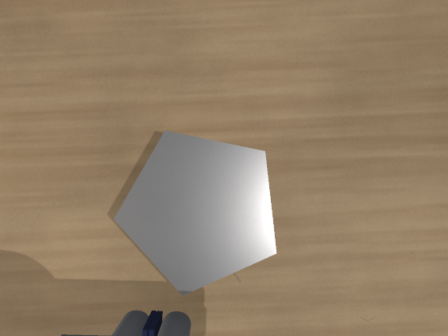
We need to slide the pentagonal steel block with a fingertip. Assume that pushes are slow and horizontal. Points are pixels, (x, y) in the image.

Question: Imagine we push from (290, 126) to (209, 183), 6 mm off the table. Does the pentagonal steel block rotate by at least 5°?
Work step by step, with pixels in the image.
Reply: In the image, it goes mostly left.
The center of mass is at (201, 208).
The push's line passes above the center of mass.
Pushing left, above the center of mass, turns it counterclockwise.
Answer: Yes
